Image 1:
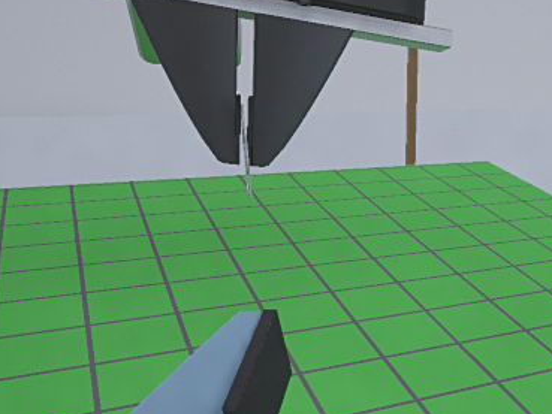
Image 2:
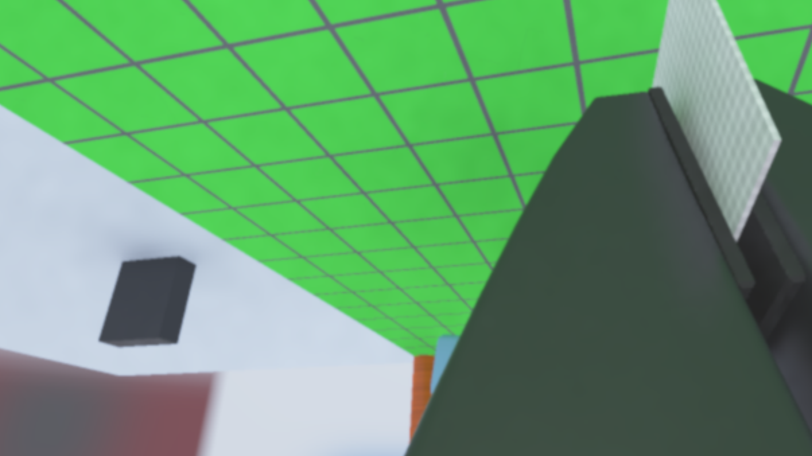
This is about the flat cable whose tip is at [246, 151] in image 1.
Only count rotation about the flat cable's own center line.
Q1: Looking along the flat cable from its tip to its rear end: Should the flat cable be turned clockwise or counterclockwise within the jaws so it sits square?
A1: clockwise
